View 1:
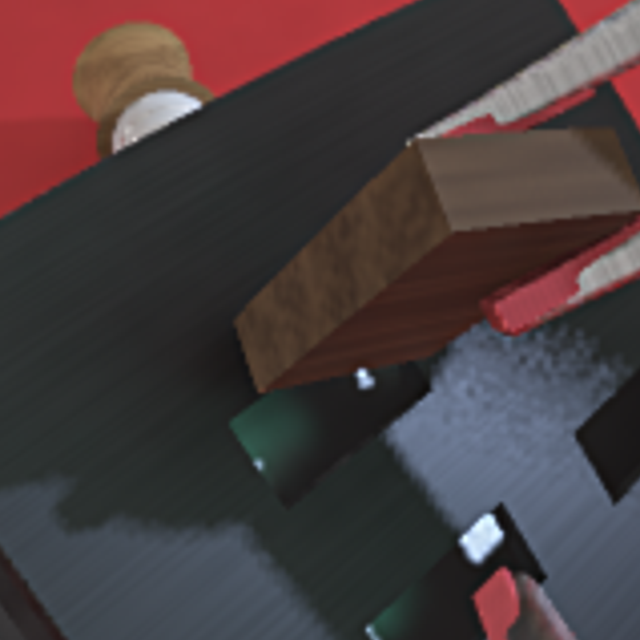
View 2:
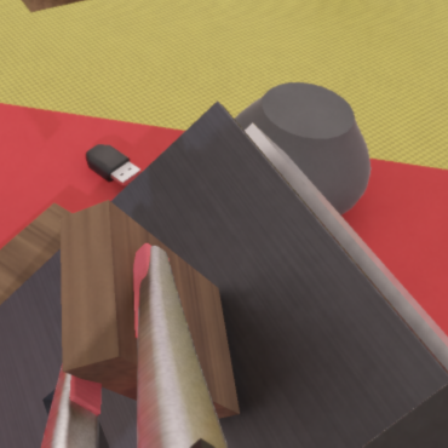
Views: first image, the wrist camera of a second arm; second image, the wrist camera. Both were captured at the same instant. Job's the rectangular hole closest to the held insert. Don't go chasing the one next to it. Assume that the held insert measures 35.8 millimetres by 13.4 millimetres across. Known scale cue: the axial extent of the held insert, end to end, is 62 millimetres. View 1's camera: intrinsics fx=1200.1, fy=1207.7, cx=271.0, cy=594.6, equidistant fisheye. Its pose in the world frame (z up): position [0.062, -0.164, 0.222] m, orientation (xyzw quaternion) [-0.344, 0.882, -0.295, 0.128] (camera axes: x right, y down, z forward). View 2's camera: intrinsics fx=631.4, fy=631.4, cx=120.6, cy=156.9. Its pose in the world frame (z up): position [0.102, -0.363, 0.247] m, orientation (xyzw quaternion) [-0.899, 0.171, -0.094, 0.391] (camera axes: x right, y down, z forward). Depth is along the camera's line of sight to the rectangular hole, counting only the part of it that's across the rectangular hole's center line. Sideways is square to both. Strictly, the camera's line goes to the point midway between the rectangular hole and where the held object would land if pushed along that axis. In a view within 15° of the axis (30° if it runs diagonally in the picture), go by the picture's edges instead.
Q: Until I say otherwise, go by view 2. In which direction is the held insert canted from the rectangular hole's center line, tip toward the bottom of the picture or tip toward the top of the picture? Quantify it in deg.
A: down, 6°

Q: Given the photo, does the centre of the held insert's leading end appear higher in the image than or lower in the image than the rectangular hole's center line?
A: higher

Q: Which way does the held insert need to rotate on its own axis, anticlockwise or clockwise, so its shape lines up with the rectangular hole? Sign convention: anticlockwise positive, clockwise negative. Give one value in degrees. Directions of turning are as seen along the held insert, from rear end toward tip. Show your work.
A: Across its tip, its midline runs from [198, 294] to [216, 418]
Matched to the rectangular hole, that would run from [179, 303] to [238, 409]
So it's rolled about 21° clockwise
So: 21

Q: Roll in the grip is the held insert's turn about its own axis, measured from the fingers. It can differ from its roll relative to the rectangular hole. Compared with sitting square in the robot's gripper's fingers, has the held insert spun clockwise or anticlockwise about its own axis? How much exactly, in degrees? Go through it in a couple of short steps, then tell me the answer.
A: Across its tip, its midline runs from [198, 294] to [216, 418]
Square in the fingers, that would run from [179, 303] to [237, 409]
So it's rolled about 21° clockwise
So: clockwise, 21°

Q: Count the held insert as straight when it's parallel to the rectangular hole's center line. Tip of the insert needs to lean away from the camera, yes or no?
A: No

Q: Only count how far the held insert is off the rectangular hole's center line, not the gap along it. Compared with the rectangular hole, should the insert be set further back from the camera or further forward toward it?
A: Further back
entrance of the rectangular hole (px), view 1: [336, 405]
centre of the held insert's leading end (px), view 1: [335, 338]
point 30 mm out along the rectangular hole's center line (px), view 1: [438, 363]
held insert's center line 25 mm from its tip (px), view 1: [404, 281]
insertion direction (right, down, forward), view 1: [-0.48, 0.08, 0.87]
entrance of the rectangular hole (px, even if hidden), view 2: [179, 359]
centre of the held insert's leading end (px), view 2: [206, 352]
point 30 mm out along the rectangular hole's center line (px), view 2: [118, 341]
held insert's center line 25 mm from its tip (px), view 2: [166, 328]
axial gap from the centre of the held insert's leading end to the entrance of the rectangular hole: 3.0 mm
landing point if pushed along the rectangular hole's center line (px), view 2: [212, 354]
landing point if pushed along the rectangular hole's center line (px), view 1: [326, 343]
